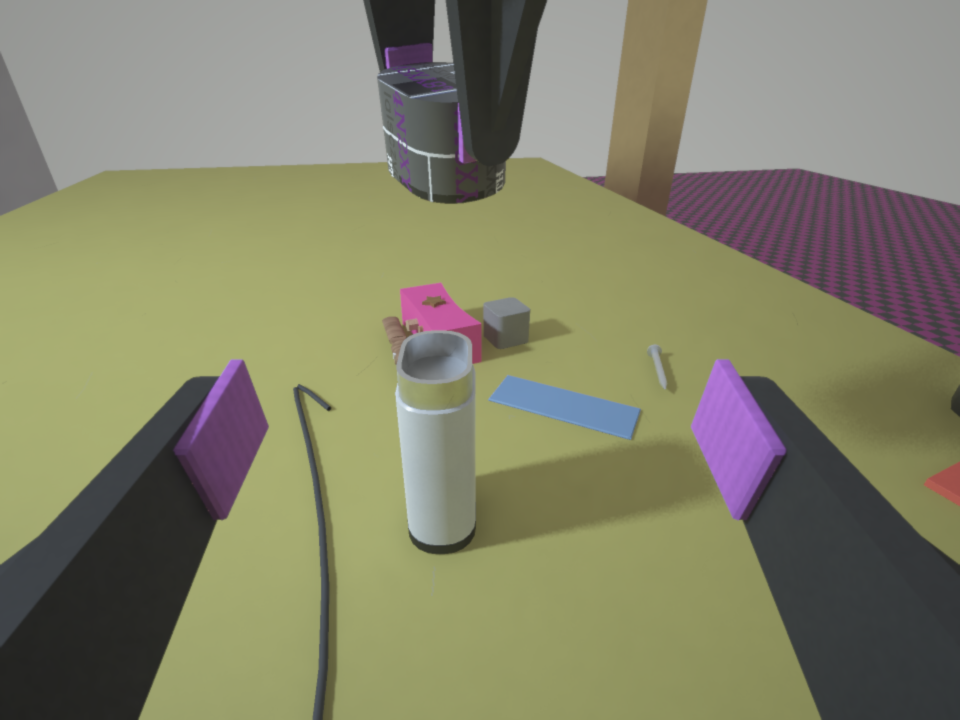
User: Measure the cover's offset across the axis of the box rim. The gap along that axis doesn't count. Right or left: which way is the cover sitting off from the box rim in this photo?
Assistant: right

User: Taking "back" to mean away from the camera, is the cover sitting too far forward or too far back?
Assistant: too far back

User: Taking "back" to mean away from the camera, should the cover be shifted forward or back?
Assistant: forward

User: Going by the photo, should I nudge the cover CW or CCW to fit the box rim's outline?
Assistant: Nudge it 30.1° CW.

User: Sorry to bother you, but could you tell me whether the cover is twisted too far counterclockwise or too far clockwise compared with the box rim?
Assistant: Counterclockwise

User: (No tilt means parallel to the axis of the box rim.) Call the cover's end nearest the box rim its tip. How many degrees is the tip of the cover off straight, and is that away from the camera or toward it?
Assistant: 12.5°, away from the camera
